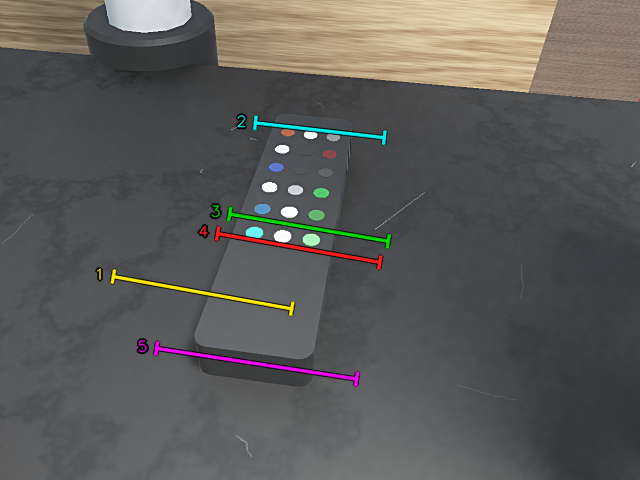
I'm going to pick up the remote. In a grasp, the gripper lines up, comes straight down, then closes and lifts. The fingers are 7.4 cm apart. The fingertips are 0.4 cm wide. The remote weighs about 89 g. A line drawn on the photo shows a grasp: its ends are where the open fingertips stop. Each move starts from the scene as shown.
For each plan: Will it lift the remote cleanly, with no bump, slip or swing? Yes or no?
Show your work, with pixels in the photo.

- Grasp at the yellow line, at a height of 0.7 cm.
Open fingertips: (113, 276) and (291, 308)
Way in: a finger hits the remote at (303, 291).
Answer: No

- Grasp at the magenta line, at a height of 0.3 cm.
Open fingertips: (156, 348) and (356, 379)
Way in: clear.
The fingers overlap it by 1.4 cm from their tips.
Width at the pads: 4.1 cm
Once gripped, the pads press on it head-on.
Weight: about 89 g
Center of mass: (290, 221), 7.4 cm horizontally from the middle of where it's gripped
The pads can hold that.
Answer: Yes
